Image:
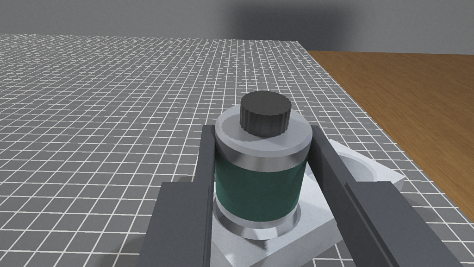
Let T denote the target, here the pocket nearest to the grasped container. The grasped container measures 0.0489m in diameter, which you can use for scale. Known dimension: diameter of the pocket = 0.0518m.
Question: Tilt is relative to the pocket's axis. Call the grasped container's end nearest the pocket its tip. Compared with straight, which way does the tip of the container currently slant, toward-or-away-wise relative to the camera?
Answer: Away from the camera

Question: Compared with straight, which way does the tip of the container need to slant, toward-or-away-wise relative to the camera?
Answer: Toward the camera

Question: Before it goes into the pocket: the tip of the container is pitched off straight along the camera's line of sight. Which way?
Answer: Away from the lens

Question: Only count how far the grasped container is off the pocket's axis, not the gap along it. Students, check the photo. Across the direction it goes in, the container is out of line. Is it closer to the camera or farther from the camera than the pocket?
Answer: Closer

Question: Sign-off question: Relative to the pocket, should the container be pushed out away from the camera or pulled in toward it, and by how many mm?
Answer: Out away from the camera, 5.2 mm

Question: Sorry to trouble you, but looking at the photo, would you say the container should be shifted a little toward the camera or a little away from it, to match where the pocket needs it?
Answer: away
